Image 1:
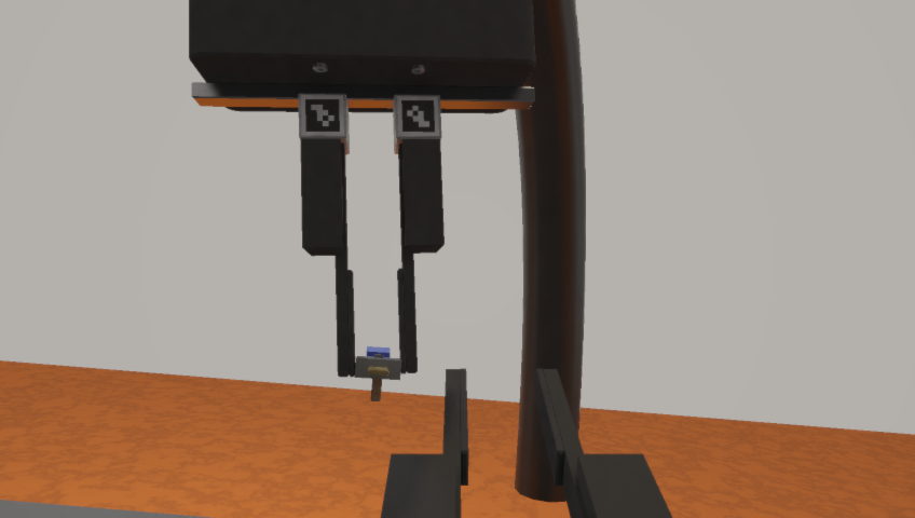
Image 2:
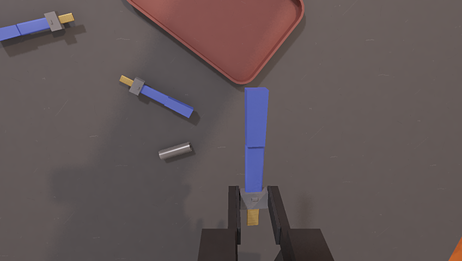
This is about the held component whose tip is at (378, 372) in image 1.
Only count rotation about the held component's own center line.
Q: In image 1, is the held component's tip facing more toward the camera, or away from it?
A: toward
